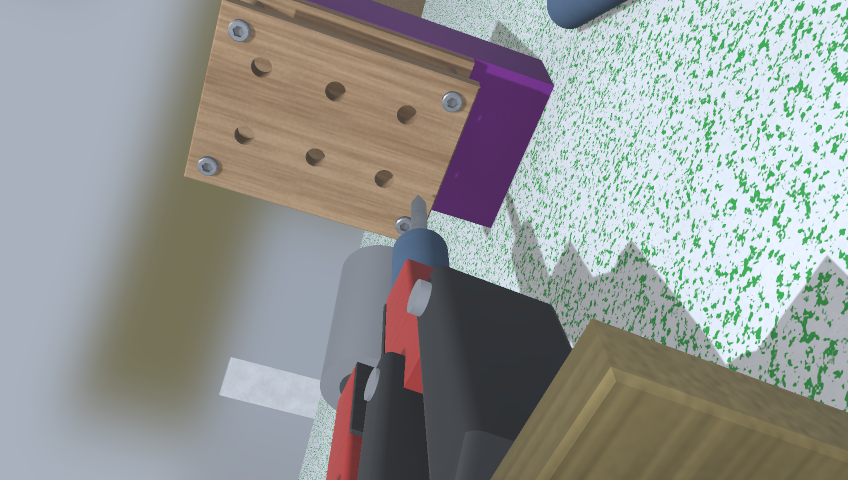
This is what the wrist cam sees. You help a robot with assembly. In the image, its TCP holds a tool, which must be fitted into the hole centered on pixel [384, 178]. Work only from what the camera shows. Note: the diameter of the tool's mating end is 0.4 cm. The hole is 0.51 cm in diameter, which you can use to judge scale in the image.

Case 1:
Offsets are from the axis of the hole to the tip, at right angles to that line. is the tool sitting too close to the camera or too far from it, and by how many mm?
too far from the camera, 2.5 mm
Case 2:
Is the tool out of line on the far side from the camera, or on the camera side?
On the far side from the camera, 2.5 mm.
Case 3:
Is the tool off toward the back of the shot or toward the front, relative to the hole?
Toward the back
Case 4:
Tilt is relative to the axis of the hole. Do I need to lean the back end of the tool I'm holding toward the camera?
No.
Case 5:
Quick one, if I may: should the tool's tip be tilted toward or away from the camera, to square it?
Toward
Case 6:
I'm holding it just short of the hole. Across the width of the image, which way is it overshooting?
To the right.
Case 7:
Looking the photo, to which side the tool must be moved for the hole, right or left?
Left
